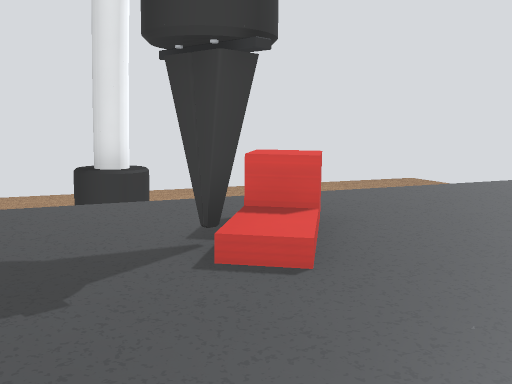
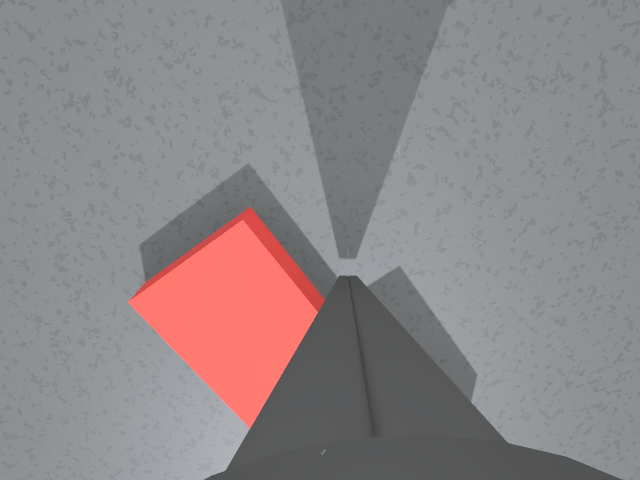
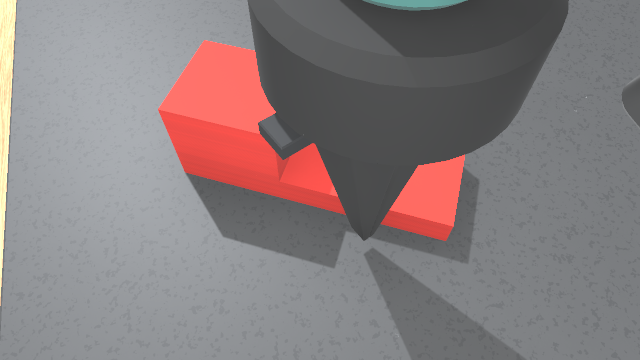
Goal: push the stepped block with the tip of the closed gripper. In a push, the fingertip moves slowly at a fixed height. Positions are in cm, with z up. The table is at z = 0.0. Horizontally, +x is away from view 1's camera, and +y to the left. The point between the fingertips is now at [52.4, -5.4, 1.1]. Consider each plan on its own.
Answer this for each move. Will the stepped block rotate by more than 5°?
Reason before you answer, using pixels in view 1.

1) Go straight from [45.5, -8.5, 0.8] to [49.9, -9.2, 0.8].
Center of mass: [281, 199]
Path: [258, 261] to [268, 241]
The line of the push goes through the center of mass.
That leaves almost no lever to turn it.
Answer: No

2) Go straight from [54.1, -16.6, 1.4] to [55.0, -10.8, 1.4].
Center of mass: [281, 199]
Path: [374, 219] to [289, 215]
Looking along the push, its line passes 2.3 cm left of the center of mass.
Pushing on the left turns it clockwise.
Answer: Yes
